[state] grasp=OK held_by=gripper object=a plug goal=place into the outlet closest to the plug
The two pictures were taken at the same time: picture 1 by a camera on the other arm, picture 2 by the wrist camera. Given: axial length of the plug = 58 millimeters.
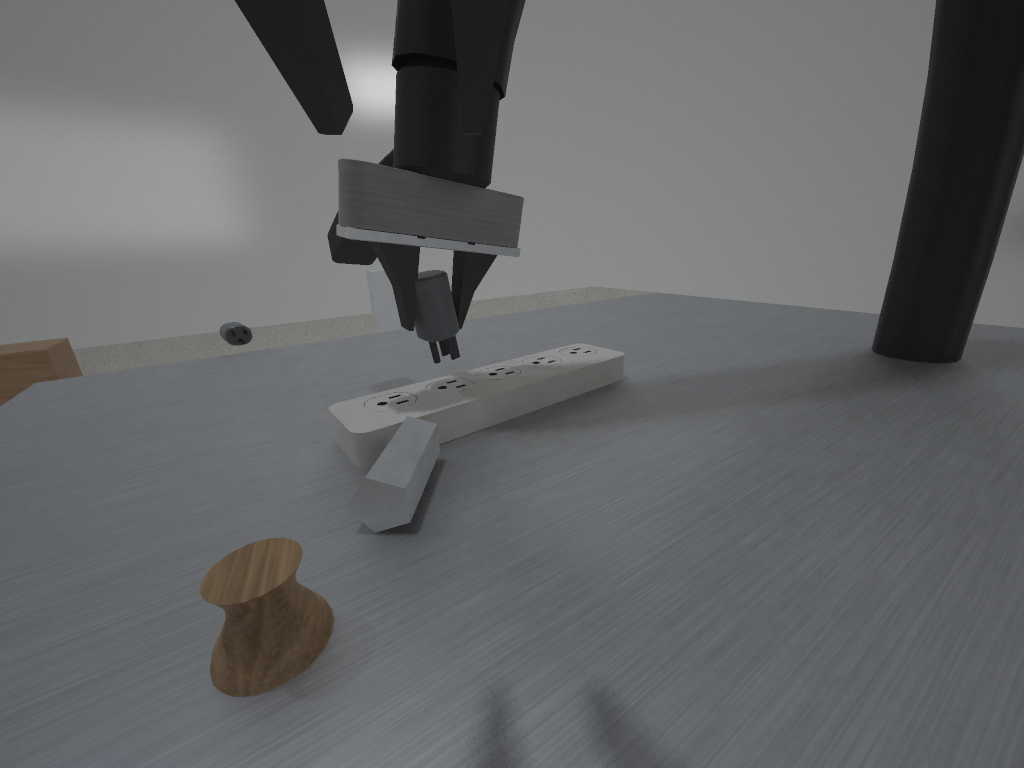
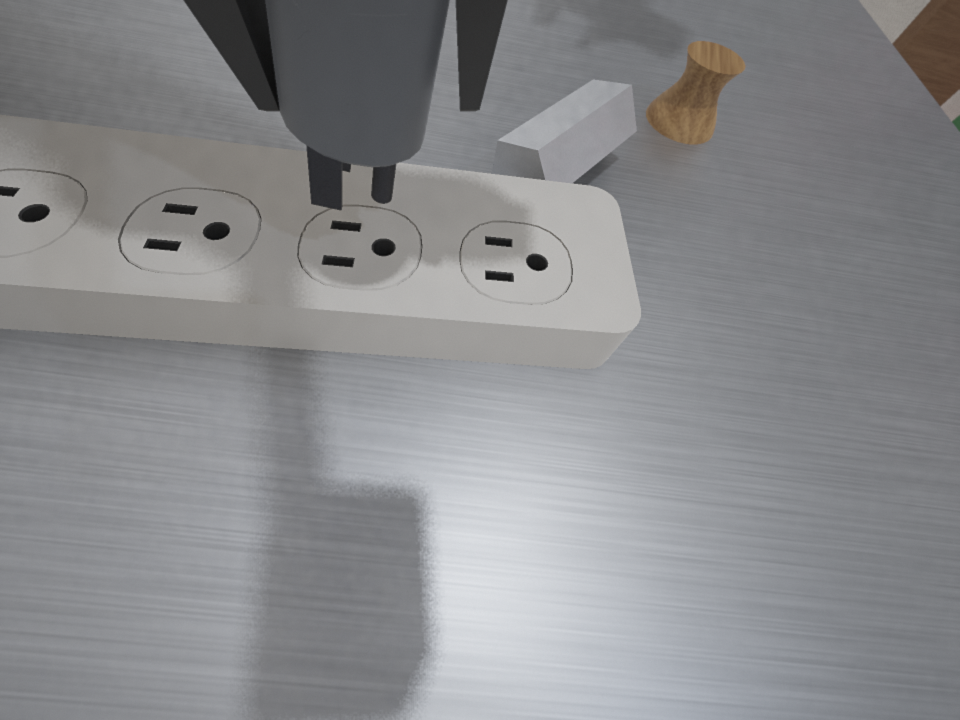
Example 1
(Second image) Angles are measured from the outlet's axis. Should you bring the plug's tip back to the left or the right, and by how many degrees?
The right, 9°
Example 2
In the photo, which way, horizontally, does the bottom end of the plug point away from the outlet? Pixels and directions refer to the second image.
Left
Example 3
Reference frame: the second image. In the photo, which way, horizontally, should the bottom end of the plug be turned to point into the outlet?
Right
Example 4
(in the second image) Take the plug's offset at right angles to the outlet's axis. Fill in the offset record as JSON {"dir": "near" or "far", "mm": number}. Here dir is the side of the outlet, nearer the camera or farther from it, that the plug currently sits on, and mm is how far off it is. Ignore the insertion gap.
{"dir": "near", "mm": 1.8}
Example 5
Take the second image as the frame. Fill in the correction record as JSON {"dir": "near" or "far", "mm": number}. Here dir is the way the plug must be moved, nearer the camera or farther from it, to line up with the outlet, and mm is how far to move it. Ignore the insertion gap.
{"dir": "far", "mm": 1.8}
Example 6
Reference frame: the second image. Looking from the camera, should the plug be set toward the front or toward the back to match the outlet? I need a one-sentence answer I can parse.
It should be set toward the back.
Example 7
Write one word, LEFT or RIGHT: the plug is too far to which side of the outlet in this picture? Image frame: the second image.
RIGHT
